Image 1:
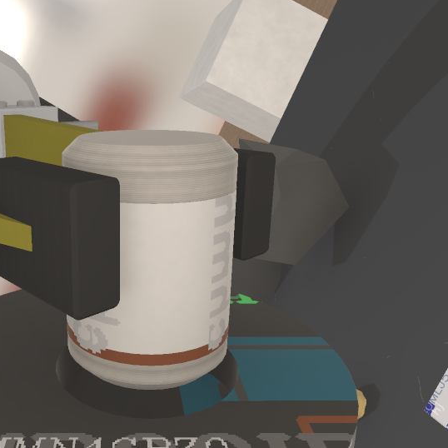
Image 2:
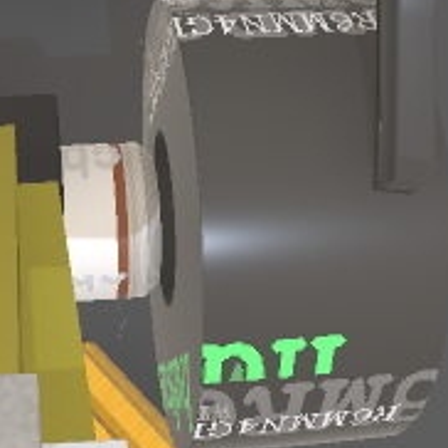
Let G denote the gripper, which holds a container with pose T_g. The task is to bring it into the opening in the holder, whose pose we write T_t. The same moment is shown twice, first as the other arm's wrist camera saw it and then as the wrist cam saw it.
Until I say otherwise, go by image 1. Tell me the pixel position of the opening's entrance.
[146, 362]

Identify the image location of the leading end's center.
[146, 352]

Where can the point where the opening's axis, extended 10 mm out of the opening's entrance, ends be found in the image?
[147, 298]

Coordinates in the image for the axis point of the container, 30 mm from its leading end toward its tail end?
[149, 144]

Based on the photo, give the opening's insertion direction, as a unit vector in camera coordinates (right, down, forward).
[0.00, 0.96, 0.27]

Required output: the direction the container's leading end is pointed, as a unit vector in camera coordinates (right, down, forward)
[0.00, 0.96, 0.27]

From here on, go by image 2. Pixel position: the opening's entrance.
[163, 218]

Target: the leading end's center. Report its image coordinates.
[153, 218]

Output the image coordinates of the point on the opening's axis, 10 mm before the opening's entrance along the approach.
[95, 222]

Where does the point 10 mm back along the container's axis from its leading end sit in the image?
[85, 222]

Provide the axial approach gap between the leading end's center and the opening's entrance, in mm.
1 mm

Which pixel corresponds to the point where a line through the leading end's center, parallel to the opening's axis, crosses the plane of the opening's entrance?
[163, 218]

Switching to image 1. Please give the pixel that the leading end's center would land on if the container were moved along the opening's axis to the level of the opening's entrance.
[146, 362]

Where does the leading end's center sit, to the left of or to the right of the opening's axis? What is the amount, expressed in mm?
0 mm
